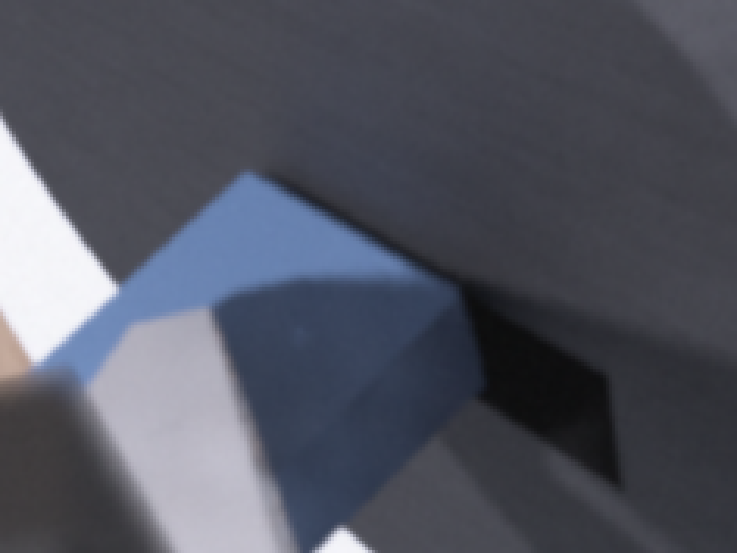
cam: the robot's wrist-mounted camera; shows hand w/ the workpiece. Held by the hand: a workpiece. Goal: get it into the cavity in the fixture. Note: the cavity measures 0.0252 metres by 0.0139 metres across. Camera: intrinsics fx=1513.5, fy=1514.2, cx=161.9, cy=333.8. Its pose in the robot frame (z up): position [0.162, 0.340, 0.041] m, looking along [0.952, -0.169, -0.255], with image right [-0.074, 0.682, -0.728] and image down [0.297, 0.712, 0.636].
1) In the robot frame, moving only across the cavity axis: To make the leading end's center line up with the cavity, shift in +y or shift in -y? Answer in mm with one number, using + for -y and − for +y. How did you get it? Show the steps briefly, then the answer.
Move down in the image ≈ 9.8 mm, along [0.07, 1.00, 0.00]
Move away from the camera ≈ -2.7 mm, along [1.00, -0.07, 0.00]
y: 9.8 × 1.0 + -2.7 × -0.07 = 10.0 mm
Answer: -10.0

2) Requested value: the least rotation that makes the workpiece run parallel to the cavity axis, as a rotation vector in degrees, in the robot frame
[1, -2, 0]

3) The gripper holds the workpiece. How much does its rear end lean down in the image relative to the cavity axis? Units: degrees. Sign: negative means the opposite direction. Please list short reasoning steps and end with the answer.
Leading end at x=370, y=268
10 mm back along its center line: x=277, y=356
If it were straight, that would be at x=276, y=353
The difference has a component of 3.3 px down in the image
At about 13.59 px/mm, that's 3.3 / 13.59 = 0.2 mm
Its rear end leans asin(0.2 / 10) = 1° that way, so its leading end points up in the image
Answer: +1

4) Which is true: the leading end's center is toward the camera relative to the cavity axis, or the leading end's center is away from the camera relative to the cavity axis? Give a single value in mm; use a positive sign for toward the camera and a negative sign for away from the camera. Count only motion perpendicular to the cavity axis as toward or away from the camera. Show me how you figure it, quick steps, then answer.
Leading end at x=370, y=268, cavity at x=476, y=352
Gap along the axis ≈ 0.4 mm
Pushed straight in, it lands at x=373, y=264
Its miss has a component of 14.2 px away from the camera
Scale that way ≈ 5.27 px/mm
Offset = 14.2 / 5.27 = 2.7 mm
Answer: -2.7

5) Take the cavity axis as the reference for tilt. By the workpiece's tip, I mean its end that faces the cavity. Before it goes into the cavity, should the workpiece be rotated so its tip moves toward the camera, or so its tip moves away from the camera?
It should be rotated so its tip moves away from the camera.

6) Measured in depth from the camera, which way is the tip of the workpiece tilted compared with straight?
Toward the camera

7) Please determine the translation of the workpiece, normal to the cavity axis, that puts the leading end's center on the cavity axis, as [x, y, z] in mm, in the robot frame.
[-2.0, 10.0, 0.0]

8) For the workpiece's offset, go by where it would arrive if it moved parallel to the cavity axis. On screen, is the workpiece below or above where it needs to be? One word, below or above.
above
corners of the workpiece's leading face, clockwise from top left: x=265, y=176, x=459, y=289, x=481, y=364, x=295, y=249
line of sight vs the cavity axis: 67°
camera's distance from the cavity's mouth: 11.3 cm
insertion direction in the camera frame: [0.73, -0.64, 0.26]
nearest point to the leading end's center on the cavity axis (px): x=472, y=355
